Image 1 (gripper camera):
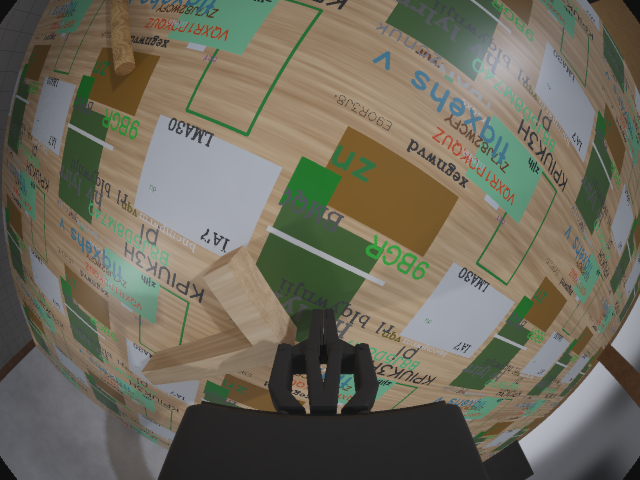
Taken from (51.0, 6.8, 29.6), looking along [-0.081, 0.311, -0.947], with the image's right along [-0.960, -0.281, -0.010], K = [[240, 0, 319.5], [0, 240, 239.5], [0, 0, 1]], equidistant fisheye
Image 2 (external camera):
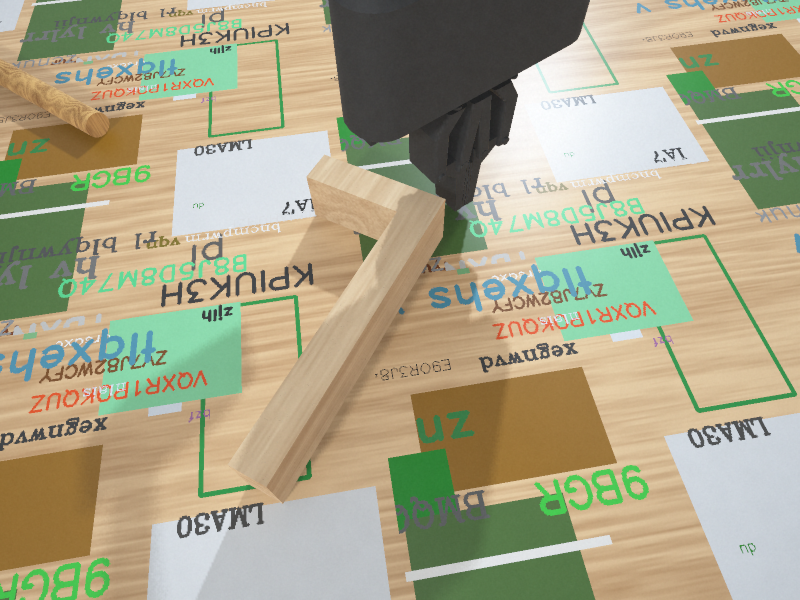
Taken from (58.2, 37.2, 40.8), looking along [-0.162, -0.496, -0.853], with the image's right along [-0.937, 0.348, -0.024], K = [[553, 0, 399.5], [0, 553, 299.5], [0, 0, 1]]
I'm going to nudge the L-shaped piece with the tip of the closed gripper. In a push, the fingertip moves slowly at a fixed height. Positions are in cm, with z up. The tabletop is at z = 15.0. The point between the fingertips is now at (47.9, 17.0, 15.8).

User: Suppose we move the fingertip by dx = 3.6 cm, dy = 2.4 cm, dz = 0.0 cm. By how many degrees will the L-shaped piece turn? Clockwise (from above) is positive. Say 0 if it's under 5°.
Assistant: 0

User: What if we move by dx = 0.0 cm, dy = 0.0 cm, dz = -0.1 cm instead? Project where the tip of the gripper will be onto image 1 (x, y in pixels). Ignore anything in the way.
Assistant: (323, 318)

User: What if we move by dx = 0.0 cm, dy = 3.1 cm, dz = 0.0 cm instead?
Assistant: (312, 348)
